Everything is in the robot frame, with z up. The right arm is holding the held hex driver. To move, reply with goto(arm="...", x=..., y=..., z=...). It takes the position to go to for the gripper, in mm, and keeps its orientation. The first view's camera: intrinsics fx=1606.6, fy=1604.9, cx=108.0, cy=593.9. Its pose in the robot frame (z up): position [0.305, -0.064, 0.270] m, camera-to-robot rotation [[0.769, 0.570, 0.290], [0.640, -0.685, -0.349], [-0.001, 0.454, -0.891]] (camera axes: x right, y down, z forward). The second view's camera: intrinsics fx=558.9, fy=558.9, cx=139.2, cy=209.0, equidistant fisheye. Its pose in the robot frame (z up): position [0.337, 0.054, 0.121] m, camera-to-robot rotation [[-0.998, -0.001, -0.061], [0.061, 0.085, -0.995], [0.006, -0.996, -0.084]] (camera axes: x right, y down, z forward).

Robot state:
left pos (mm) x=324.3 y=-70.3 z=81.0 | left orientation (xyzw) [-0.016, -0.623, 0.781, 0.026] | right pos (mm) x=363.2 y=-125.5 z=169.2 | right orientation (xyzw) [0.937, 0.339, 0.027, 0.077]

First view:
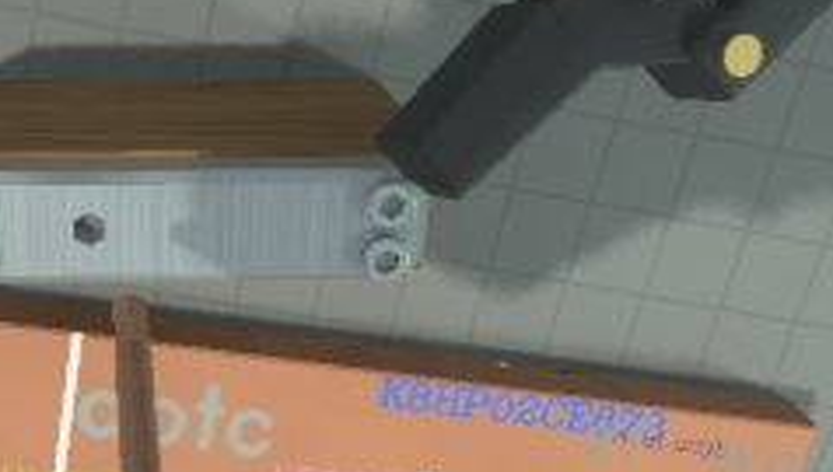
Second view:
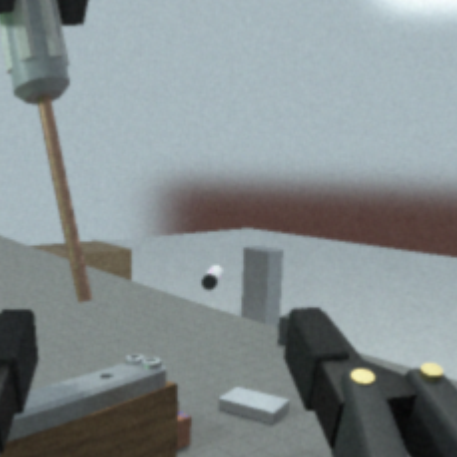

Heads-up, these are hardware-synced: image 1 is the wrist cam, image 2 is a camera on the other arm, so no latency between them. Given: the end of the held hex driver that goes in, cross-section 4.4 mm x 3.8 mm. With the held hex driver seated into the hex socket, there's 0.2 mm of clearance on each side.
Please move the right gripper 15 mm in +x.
goto(arm="right", x=378.2, y=-125.5, z=169.2)

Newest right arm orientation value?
[0.937, 0.339, 0.027, 0.077]

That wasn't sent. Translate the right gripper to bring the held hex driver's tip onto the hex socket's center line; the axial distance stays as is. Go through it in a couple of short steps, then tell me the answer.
Now at x=363.2 y=-125.5 z=169.2
Move by x=-4.3 y=-2.8 z=0.1
x: 363.2 - 4.3 = 358.9
y: -125.5 - 2.8 = -128.3
z: 169.2 + 0.1 = 169.3
Answer: goto(arm="right", x=358.9, y=-128.3, z=169.3)
